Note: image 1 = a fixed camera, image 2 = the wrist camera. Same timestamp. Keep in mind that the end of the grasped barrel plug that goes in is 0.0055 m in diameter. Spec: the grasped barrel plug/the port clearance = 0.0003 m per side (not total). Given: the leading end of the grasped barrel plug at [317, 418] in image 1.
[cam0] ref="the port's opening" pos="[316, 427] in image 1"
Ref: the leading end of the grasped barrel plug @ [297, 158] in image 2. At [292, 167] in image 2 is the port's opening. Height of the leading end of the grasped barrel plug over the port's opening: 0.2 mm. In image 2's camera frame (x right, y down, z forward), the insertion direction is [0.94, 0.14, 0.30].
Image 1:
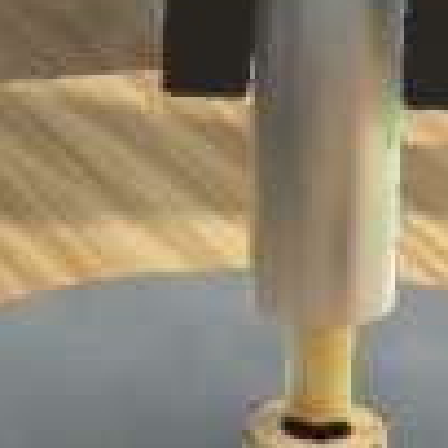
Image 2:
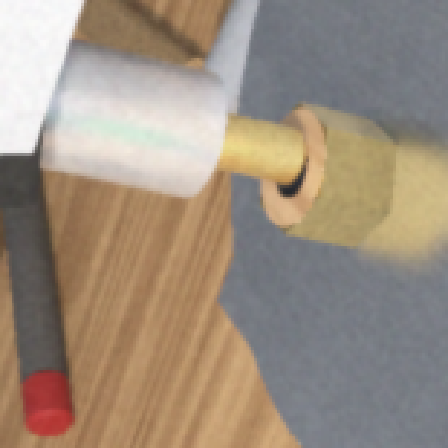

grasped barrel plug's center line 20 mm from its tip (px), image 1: [323, 196]
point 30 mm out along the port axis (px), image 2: [5, 109]
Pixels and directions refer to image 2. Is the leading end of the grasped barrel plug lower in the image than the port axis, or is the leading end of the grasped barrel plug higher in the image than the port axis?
higher
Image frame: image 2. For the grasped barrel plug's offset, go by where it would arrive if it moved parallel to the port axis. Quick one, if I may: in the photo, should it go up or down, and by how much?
Down, 1.0 mm
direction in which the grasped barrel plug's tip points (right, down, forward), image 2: [0.95, 0.16, 0.28]
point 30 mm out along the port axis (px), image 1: [338, 89]
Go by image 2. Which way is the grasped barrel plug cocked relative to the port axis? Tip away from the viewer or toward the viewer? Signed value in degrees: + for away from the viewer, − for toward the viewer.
-2
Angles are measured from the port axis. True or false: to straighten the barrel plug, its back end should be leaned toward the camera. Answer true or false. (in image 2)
true
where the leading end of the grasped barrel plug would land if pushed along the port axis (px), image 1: [317, 420]
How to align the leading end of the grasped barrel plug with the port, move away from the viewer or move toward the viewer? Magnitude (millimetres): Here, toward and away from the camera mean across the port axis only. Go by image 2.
1.0 mm away
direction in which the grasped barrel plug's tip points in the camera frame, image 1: [-0.03, 0.88, 0.47]
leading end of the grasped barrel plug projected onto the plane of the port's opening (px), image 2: [299, 158]
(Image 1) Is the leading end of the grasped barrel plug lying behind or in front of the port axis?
behind
